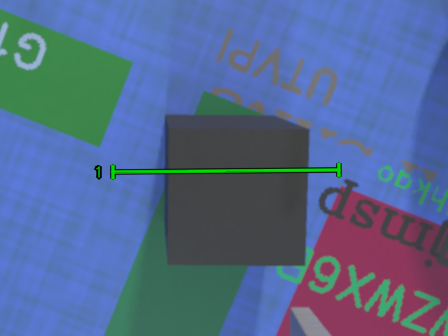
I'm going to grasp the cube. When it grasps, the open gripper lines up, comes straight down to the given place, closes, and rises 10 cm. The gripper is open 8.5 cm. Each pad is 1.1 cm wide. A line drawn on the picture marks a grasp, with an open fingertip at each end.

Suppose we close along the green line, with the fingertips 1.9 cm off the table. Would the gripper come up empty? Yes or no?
No
